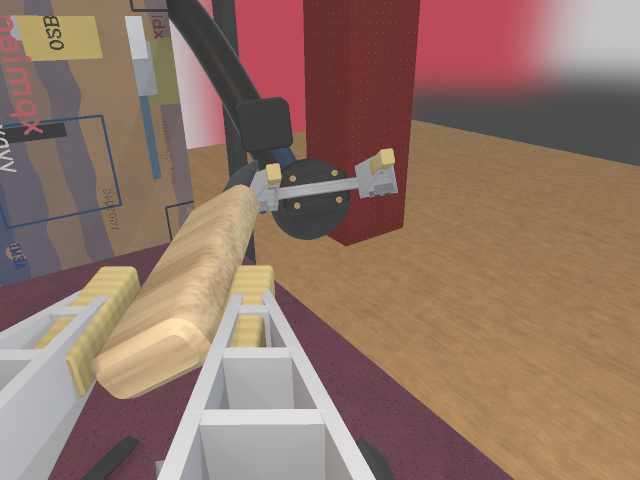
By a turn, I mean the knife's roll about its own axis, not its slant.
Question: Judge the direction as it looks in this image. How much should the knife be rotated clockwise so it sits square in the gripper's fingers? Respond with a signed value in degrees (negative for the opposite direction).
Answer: 30
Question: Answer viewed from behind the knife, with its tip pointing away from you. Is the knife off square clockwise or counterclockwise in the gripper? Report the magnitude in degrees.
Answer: 30° counterclockwise
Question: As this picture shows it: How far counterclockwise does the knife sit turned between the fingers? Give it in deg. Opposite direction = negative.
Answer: 30
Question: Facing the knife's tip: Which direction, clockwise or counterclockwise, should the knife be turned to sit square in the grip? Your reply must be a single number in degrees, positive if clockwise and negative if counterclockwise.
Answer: -30
